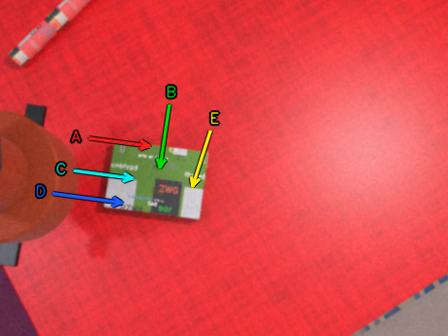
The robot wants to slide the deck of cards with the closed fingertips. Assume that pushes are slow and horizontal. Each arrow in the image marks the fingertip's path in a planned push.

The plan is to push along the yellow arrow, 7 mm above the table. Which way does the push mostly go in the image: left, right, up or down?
down

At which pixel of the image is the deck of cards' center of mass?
(157, 180)

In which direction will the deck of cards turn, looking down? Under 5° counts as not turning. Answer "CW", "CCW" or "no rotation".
CW
